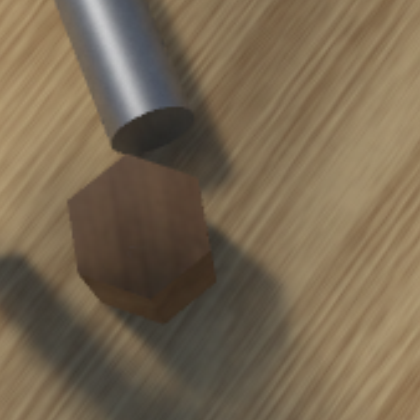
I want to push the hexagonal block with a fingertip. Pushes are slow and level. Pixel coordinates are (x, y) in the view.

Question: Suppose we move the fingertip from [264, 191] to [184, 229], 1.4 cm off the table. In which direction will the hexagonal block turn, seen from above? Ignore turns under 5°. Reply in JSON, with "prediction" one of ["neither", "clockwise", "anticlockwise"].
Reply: {"prediction": "neither"}
